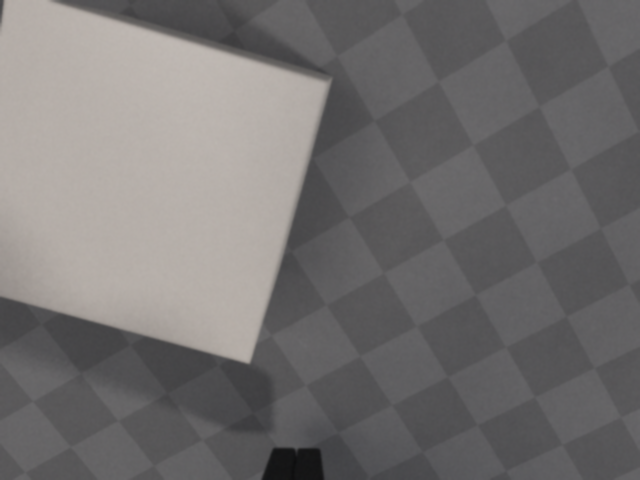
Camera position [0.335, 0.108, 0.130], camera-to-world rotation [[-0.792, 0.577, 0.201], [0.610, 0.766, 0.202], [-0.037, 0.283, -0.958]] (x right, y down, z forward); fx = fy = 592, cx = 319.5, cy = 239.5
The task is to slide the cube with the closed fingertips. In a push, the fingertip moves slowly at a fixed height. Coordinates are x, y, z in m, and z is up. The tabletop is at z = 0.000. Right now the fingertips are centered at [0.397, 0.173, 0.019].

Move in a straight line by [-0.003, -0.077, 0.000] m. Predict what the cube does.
It slides, and turns clockwise by about 25° (seen from above).
